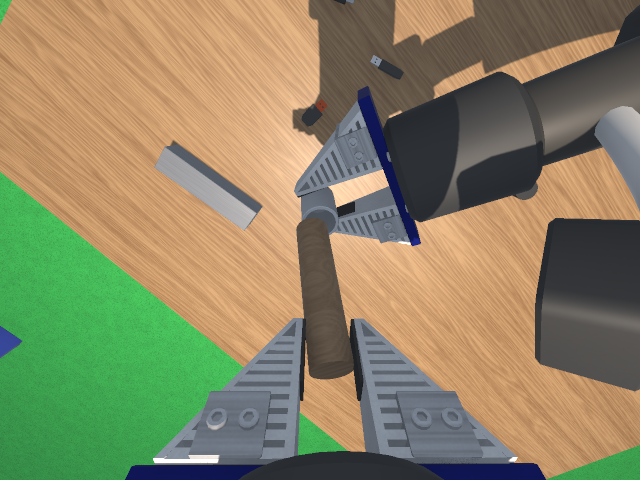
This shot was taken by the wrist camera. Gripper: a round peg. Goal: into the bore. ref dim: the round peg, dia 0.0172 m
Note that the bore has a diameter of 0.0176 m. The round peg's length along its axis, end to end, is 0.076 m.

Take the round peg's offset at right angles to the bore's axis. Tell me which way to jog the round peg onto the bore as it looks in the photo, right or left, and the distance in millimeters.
Right, 4.9 millimeters

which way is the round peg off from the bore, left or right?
left

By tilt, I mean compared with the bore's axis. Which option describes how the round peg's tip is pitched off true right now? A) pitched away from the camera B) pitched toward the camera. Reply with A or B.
B

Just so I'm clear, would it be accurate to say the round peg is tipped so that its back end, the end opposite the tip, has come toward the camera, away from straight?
No

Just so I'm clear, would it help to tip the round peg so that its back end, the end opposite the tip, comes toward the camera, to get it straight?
Yes

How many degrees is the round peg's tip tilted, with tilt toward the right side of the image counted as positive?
-2.7°
